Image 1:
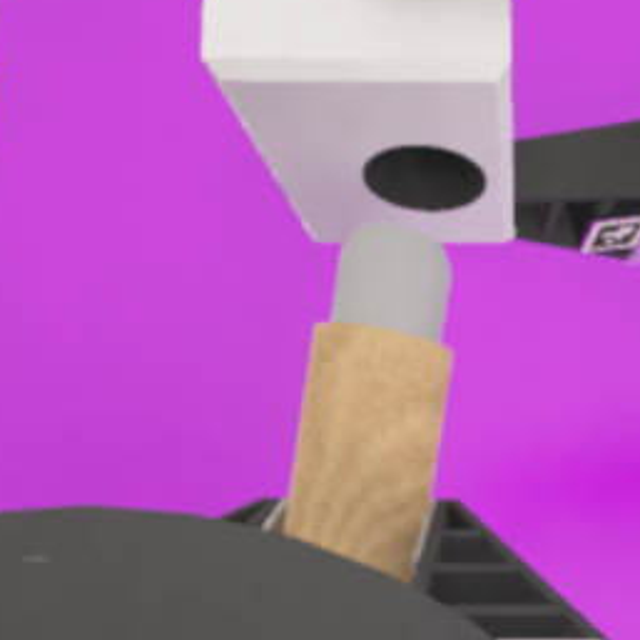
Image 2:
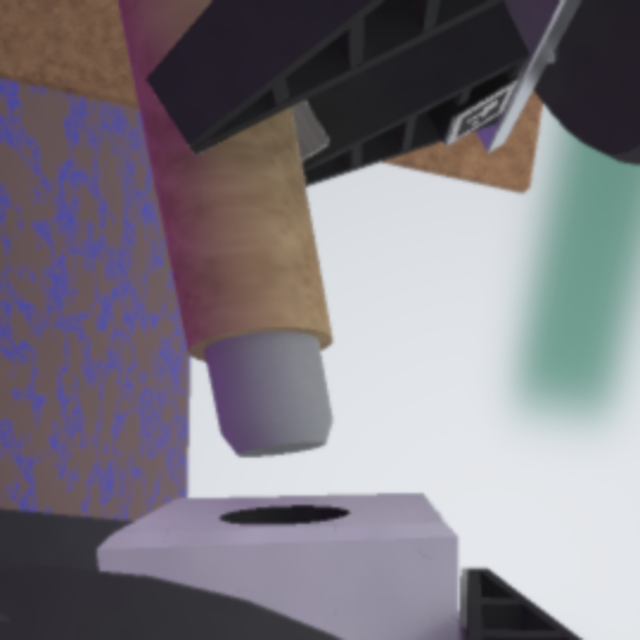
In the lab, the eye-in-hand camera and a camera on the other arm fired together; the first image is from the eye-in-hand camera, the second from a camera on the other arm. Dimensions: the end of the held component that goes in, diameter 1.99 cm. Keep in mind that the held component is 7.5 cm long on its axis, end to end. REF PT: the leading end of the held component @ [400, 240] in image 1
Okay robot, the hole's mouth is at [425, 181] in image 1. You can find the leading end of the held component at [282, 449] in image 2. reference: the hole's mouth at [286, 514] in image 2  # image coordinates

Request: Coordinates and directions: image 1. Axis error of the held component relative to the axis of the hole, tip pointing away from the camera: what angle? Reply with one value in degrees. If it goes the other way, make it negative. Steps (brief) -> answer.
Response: If it were straight, the held component would be seen about 65° from end-on
It's seen about 74° from end-on
Its tail end leans 74 - 65 = 9° away from the camera, so its tip points towards the camera
Answer: -9

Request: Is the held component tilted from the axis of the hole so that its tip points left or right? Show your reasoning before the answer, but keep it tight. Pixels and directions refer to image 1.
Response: Tip at [400, 240]
50 mm back along its center line: [359, 512]
If it were straight, that would be at [398, 515]
The difference has a component of 41.4 px left
At about 5.71 px/mm, that's 41.4 / 5.71 = 7.3 mm
Its tail end leans asin(7.3 / 50) = 8° that way, so its tip points right
Answer: Right
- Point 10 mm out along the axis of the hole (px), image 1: [425, 233]
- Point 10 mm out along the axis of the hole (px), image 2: [282, 458]
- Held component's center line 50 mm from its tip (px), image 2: [228, 164]
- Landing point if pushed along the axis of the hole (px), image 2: [286, 510]
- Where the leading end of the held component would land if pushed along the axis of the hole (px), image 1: [400, 182]
